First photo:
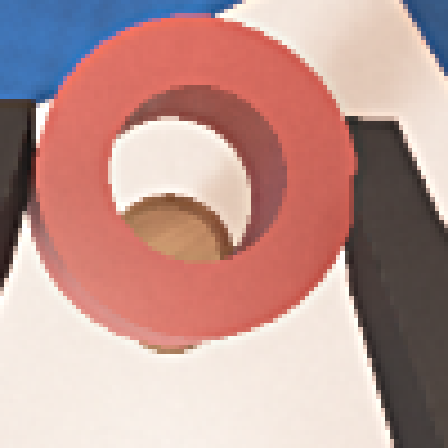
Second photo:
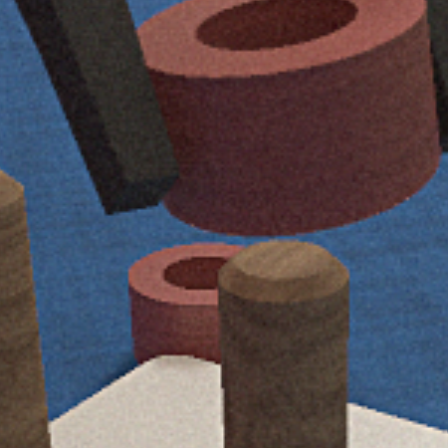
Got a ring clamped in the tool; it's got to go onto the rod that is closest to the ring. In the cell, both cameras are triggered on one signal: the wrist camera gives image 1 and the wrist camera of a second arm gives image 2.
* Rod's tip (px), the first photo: (168, 258)
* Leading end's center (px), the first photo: (172, 197)
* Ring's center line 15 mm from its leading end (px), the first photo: (195, 175)
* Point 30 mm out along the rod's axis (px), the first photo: (166, 222)
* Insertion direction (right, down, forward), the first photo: [0.02, 0.27, 0.96]
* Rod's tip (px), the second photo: (283, 259)
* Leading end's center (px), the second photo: (300, 173)
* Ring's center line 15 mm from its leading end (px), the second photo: (279, 41)
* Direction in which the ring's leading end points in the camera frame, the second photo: [0.13, 0.84, 0.53]
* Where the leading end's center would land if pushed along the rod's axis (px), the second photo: (300, 275)
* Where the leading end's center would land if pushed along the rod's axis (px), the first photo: (172, 214)
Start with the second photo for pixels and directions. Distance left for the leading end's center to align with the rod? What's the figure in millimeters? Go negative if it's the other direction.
2
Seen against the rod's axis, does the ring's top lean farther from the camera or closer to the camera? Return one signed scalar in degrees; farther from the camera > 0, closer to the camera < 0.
-4
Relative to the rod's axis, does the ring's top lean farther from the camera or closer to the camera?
Closer
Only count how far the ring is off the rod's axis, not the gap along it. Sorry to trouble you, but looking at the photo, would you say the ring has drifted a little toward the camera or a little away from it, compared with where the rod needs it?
toward
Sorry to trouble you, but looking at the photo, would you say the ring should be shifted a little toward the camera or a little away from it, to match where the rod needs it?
away
